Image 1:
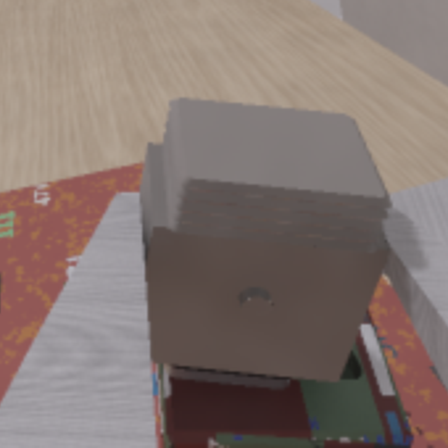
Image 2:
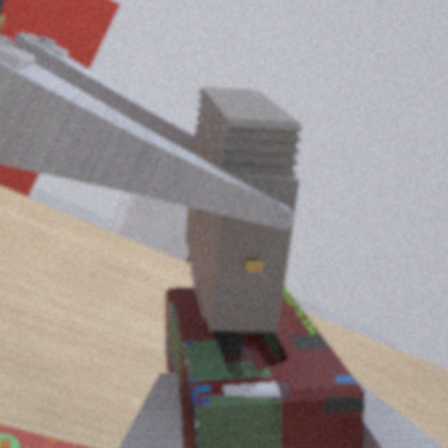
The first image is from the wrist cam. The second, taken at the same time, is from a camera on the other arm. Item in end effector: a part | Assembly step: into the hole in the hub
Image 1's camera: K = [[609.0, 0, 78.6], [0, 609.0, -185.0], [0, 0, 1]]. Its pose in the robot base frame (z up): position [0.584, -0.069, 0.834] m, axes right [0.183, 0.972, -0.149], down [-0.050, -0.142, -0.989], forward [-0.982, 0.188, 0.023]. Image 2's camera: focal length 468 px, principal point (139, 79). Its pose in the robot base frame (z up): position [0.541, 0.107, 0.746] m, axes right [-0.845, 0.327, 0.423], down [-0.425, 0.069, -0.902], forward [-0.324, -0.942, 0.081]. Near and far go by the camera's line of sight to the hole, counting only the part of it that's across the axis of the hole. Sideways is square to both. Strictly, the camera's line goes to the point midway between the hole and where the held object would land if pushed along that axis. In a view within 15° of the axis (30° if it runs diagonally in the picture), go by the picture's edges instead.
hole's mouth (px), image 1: (290, 333)
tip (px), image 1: (220, 340)
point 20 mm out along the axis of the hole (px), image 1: (298, 287)
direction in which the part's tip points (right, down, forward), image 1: [-0.08, 0.93, 0.37]
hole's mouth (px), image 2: (247, 339)
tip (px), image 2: (222, 297)
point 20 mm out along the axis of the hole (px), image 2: (248, 273)
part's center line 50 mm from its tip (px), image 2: (238, 154)
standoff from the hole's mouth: 2.9 mm
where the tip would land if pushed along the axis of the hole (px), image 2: (222, 305)
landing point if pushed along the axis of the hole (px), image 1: (219, 347)
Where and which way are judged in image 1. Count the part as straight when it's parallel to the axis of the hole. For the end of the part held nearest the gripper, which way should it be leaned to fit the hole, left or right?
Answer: left
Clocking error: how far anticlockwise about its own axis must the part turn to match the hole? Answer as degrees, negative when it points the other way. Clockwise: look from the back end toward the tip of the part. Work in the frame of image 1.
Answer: +1.7
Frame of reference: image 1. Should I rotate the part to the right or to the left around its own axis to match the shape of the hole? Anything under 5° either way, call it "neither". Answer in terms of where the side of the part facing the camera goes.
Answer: neither
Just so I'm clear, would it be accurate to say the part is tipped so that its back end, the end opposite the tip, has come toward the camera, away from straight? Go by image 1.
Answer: No
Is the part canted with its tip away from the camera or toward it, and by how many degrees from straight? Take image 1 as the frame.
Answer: Tip toward the camera, 6.2°
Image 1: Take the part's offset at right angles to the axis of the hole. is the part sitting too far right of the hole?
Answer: no
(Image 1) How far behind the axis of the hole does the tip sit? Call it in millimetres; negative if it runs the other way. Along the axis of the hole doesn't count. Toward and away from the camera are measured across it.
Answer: -9.4
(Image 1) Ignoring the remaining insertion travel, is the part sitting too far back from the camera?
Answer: No.
